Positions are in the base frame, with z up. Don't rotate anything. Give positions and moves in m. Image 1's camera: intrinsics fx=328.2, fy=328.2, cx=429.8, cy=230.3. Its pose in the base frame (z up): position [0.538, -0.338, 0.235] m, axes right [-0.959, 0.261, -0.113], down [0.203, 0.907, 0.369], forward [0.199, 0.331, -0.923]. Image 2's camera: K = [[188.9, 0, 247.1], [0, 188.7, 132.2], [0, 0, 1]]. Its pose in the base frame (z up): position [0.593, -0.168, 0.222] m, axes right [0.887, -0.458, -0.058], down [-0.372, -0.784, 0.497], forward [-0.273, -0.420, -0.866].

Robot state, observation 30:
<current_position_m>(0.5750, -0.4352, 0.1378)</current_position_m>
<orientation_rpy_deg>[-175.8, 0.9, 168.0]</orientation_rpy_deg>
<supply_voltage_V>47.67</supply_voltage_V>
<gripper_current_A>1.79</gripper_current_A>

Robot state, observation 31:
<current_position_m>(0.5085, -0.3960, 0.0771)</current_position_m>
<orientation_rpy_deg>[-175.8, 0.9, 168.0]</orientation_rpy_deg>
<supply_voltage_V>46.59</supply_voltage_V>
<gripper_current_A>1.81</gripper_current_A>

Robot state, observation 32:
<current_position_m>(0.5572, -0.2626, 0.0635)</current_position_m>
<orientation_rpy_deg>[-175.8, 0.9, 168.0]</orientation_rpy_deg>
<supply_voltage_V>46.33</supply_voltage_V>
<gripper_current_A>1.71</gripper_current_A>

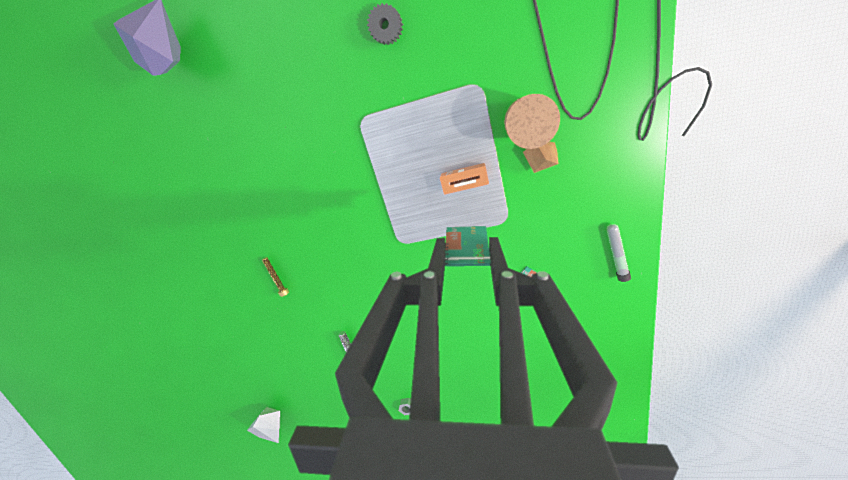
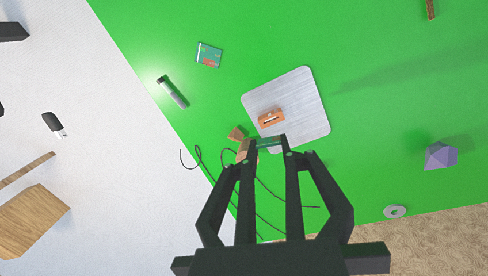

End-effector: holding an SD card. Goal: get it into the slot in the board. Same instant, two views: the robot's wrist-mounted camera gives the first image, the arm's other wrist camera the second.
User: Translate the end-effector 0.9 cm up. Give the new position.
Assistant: (0.5572, -0.2626, 0.0725)

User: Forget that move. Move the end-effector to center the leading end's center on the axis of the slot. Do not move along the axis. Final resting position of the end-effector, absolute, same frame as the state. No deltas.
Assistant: (0.5564, -0.2762, 0.0635)
